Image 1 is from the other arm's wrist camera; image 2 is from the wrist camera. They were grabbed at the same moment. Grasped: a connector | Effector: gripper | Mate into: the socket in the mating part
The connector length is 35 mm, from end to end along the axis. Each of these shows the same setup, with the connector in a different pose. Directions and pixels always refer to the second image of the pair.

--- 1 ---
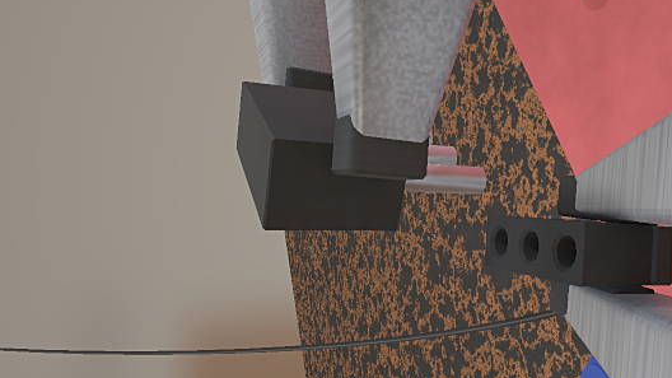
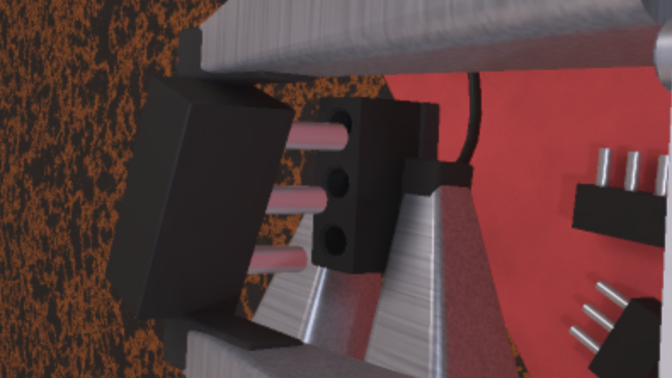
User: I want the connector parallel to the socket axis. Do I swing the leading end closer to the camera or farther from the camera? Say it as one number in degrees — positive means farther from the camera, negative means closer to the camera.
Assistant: 2

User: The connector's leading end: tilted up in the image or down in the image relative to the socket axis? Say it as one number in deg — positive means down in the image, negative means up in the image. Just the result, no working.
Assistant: 0

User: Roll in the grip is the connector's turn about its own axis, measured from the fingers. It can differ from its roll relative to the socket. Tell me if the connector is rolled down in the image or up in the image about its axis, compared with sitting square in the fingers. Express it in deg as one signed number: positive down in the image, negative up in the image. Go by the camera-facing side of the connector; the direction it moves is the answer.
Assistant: 21

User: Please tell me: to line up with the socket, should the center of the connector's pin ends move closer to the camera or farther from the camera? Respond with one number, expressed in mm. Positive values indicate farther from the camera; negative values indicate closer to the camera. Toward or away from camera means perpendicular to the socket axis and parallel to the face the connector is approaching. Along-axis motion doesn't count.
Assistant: 15.9
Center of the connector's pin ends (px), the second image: [317, 199]

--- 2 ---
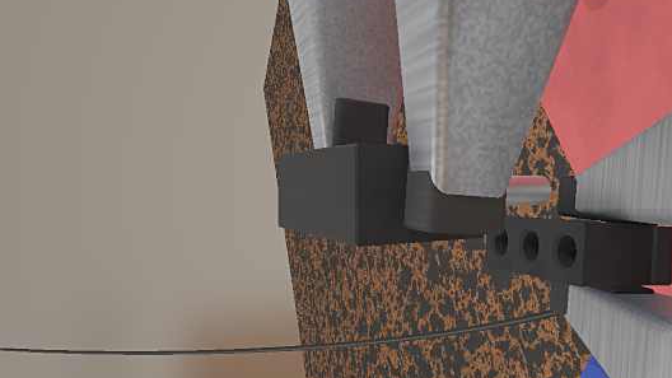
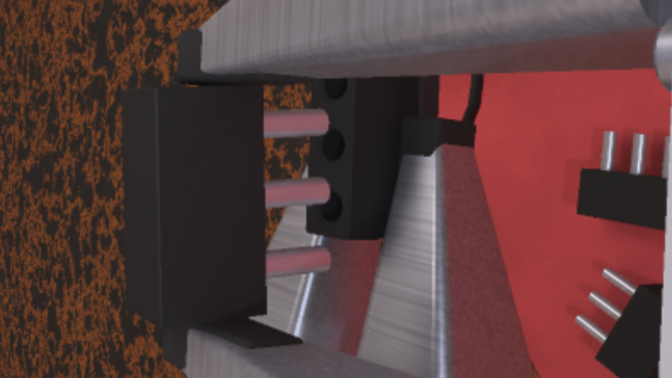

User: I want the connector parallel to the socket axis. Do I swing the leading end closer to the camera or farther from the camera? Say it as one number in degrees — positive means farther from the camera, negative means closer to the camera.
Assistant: 5

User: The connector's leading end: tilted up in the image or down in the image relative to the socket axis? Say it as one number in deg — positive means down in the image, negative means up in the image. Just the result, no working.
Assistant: -4

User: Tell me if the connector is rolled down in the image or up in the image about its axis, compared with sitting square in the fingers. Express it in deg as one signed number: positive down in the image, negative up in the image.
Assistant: 0

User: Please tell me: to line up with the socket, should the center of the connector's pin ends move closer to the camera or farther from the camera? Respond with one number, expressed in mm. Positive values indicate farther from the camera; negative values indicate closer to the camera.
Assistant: 10.7
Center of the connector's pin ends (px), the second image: [321, 190]

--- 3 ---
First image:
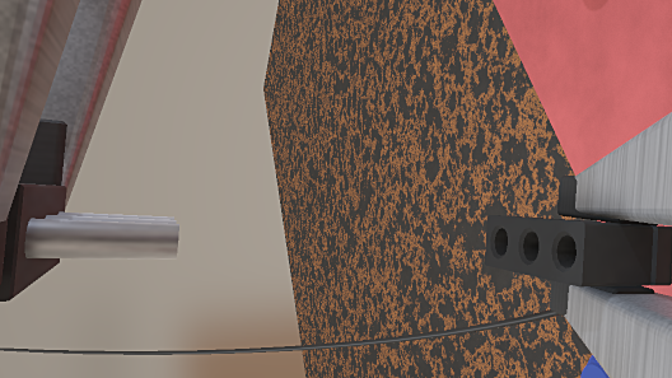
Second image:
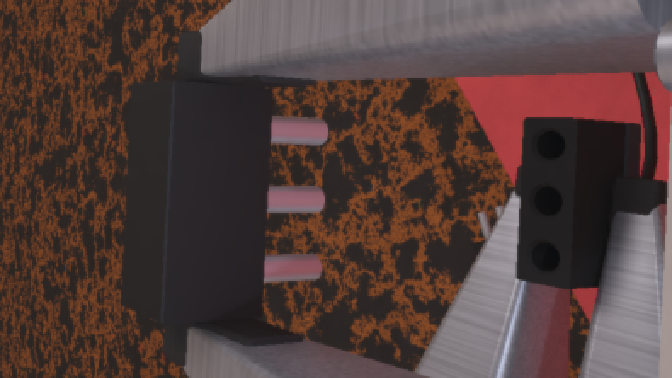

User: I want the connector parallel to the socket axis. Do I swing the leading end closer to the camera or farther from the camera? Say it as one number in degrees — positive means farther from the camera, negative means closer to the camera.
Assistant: 0

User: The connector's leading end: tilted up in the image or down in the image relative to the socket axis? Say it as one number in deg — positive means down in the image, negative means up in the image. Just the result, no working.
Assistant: 0

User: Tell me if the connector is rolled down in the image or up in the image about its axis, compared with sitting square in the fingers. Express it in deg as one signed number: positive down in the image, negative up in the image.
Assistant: 0

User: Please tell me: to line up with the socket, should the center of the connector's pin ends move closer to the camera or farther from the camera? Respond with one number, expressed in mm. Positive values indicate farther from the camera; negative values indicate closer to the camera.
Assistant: 0.0
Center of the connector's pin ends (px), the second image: [315, 199]

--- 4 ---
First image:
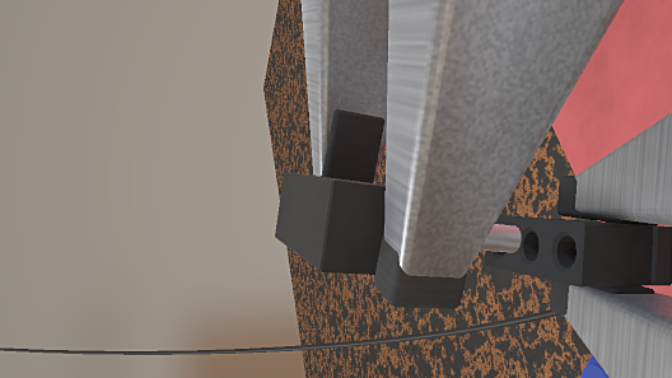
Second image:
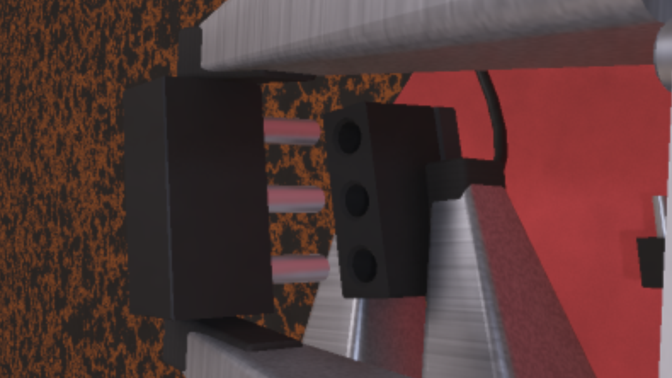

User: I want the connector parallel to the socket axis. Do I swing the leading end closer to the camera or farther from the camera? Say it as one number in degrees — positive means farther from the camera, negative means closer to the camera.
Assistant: -3

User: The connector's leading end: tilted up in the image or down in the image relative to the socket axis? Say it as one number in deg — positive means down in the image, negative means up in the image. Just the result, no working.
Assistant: 0

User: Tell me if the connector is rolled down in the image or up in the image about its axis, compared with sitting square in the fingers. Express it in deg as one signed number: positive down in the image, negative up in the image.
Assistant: -9

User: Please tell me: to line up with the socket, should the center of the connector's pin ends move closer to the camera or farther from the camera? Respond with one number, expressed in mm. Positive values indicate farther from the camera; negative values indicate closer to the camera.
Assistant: 2.7
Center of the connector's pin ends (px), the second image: [315, 199]

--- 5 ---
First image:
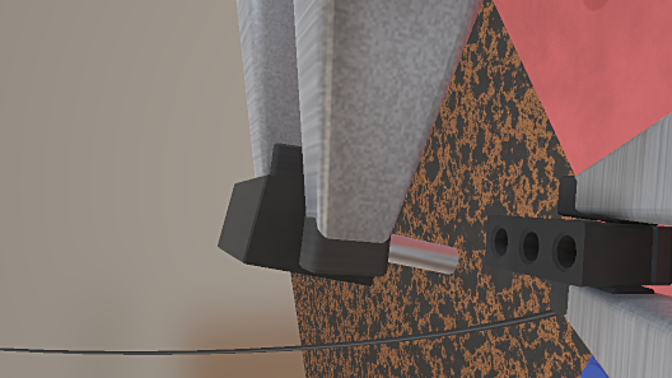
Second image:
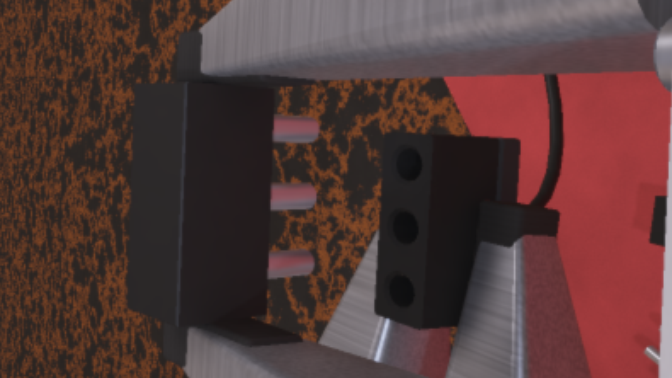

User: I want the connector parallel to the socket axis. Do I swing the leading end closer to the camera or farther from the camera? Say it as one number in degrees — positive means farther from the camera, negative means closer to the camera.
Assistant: -10

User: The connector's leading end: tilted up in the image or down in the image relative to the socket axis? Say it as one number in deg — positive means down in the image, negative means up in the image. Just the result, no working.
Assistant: -1

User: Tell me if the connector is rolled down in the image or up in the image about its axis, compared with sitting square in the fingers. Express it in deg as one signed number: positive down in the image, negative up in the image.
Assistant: 0

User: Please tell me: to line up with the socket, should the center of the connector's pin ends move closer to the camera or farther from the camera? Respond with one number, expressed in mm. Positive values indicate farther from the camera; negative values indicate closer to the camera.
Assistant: -2.1
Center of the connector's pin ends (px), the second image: [306, 195]

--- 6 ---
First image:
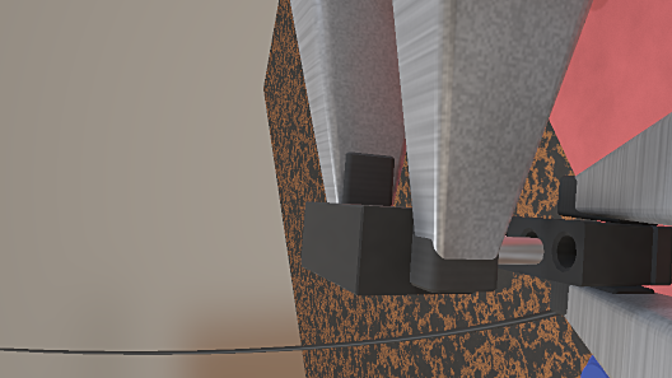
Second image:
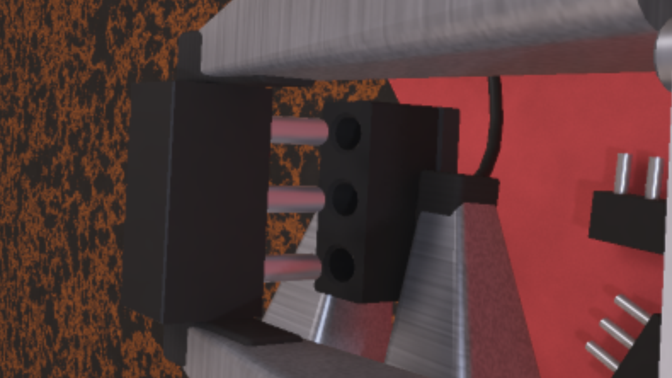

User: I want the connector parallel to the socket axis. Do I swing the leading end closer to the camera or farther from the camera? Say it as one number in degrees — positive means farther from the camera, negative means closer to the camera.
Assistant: 0

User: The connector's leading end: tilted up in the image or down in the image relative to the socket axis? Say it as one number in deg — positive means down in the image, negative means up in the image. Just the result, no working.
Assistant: 0

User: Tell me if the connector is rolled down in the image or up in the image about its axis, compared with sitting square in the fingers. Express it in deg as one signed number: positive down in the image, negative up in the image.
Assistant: 0

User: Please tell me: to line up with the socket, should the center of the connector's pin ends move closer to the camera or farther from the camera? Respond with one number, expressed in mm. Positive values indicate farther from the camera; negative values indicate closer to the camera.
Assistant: 0.0
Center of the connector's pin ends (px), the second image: [315, 199]
